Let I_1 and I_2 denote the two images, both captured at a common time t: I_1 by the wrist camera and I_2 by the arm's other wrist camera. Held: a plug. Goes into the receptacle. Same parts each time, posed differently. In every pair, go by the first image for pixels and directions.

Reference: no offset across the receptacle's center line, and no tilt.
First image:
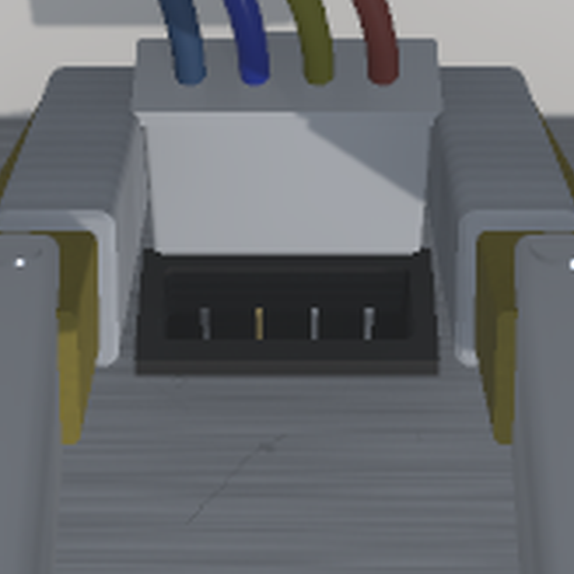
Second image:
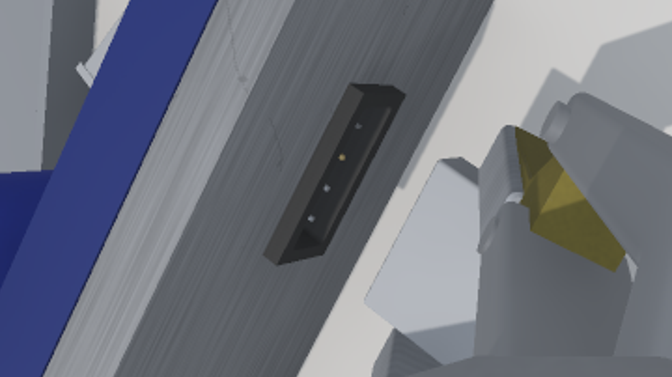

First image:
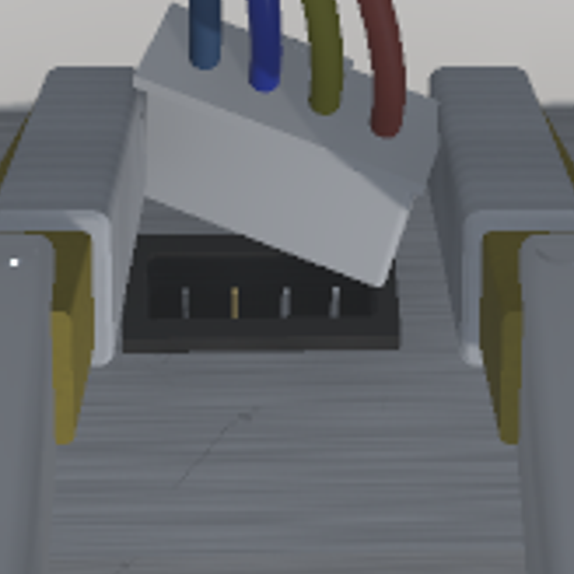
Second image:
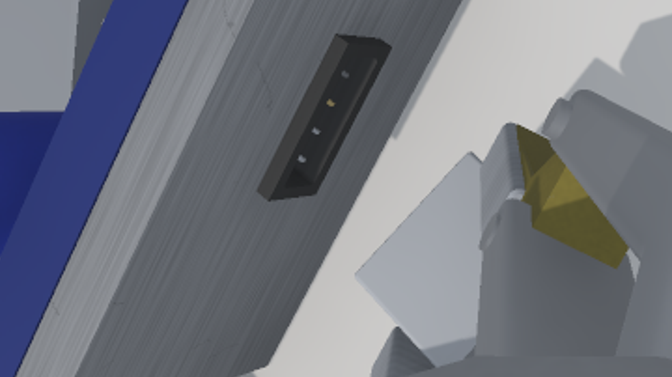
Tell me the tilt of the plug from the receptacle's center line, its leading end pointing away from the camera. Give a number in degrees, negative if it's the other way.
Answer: +6

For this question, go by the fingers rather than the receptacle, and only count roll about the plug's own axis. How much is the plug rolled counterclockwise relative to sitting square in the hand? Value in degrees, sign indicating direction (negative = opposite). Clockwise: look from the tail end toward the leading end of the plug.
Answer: -20

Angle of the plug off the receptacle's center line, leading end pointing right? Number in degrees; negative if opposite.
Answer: -4

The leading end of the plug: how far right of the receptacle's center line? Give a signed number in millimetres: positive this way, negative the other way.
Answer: +0.8

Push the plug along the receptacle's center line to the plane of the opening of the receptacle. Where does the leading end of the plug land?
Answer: (266, 343)

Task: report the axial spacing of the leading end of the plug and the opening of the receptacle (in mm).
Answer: 27.7 mm

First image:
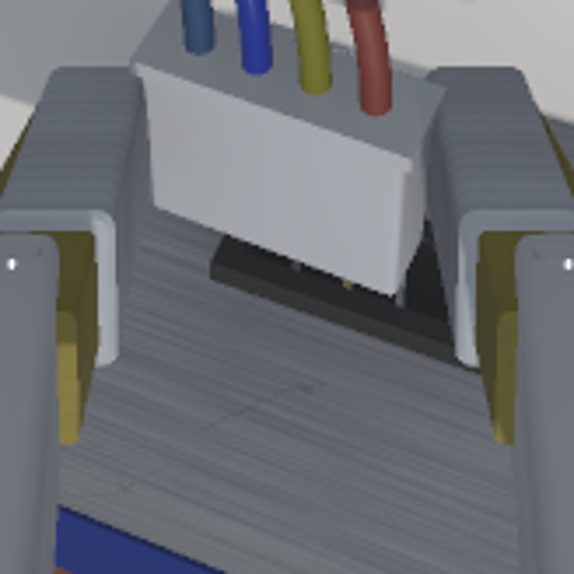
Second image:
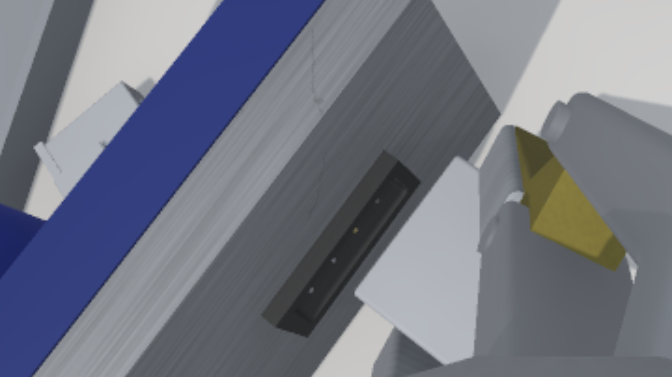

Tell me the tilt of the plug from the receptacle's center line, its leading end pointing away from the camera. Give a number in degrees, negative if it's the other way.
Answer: 0

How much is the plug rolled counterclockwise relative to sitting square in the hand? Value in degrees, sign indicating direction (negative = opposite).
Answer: -24

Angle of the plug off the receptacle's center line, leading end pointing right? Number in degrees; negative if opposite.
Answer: 0

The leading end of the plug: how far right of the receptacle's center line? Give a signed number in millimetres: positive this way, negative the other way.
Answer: -9.4

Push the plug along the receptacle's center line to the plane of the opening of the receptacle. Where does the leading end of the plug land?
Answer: (286, 263)

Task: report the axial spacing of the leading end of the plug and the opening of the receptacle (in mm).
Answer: 7.7 mm

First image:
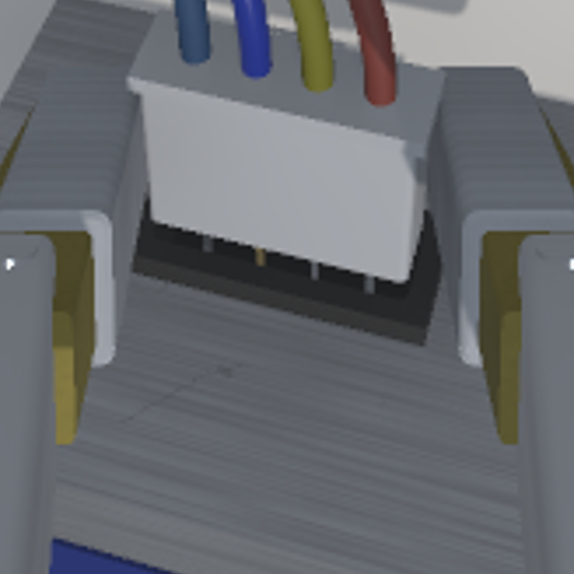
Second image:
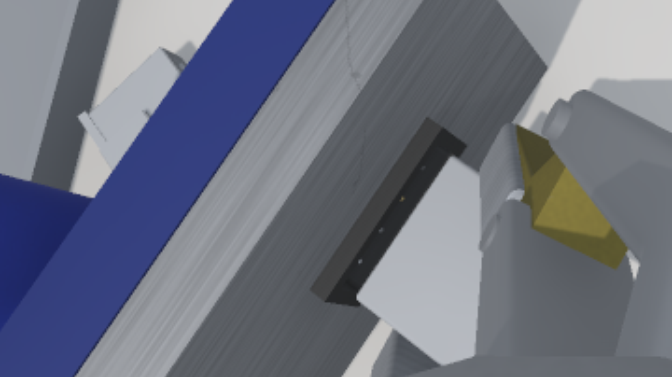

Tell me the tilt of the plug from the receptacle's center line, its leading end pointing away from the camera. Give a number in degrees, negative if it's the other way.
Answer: 0

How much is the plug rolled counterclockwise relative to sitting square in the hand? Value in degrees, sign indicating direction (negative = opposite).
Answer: -16

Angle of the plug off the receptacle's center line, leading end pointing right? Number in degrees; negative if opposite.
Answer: 0

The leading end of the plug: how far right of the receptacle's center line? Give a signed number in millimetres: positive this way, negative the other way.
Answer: 0.0

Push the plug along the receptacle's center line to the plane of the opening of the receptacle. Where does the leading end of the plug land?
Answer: (287, 235)

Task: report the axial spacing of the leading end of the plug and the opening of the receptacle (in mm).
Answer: 2.7 mm

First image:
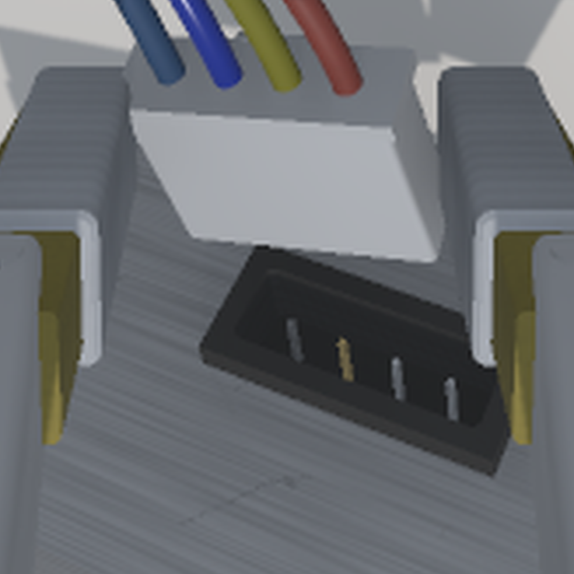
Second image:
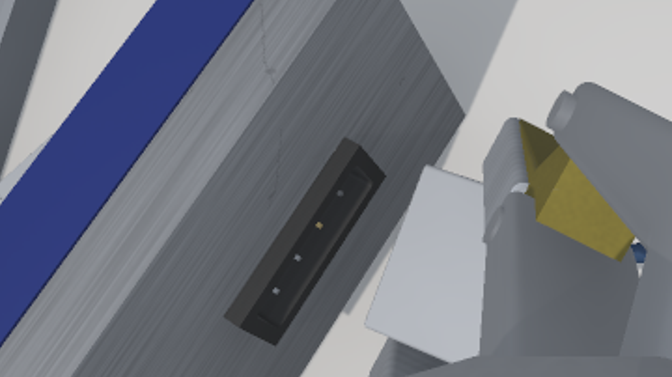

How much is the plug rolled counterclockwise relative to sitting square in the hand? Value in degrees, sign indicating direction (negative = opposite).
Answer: -16

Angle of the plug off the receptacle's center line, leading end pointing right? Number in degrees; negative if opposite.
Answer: +9

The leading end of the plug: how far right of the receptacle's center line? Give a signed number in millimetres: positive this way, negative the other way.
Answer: -2.8

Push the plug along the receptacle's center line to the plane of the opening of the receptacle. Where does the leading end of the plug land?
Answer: (328, 271)

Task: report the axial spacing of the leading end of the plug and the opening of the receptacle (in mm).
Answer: 10.0 mm

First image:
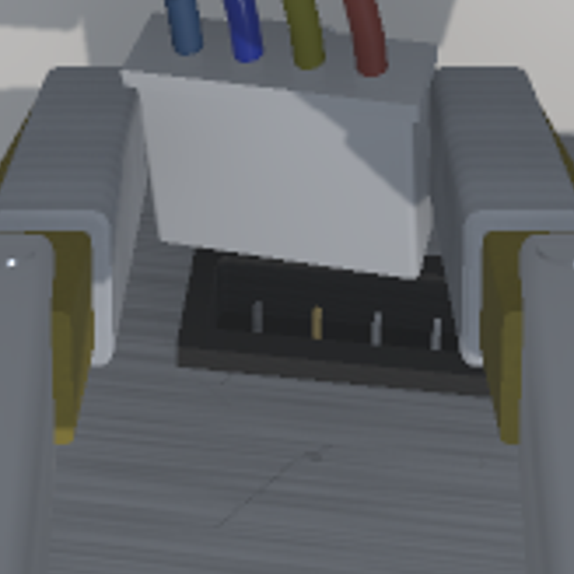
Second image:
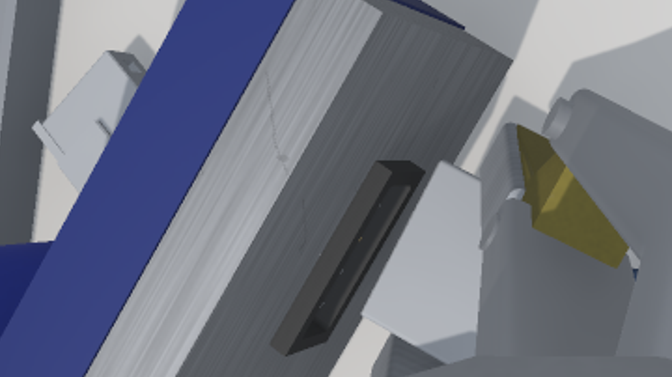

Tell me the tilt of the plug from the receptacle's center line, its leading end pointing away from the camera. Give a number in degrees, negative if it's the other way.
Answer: -5

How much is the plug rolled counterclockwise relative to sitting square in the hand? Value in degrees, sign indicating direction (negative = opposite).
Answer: -15

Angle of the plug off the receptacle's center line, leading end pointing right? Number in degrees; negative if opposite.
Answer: +5

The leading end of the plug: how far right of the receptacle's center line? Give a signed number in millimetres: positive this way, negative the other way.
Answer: -5.5

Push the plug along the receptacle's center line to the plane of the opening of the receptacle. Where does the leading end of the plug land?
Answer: (294, 250)

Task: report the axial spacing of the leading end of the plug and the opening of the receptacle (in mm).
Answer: 3.0 mm
